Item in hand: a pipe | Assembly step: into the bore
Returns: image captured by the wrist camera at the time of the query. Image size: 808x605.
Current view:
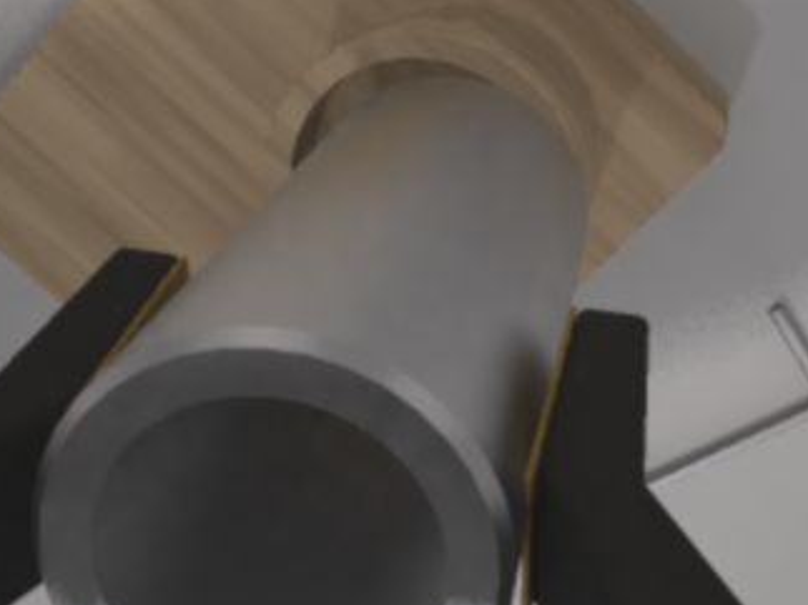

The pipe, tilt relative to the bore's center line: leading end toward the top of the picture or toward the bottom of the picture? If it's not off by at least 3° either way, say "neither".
neither
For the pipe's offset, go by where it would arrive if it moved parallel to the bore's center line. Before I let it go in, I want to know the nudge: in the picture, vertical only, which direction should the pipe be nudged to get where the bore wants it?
Up
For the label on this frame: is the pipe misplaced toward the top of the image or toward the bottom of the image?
Bottom
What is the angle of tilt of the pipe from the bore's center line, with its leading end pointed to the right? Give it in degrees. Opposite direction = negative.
-4
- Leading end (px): (449, 211)
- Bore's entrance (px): (421, 189)
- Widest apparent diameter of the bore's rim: 272 px
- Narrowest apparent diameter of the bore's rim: 247 px
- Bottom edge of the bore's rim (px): (426, 314)
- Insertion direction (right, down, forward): [0.12, -0.27, 0.95]
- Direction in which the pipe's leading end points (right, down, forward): [0.05, -0.26, 0.96]
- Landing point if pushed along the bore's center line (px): (459, 197)
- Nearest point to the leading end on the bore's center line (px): (410, 203)
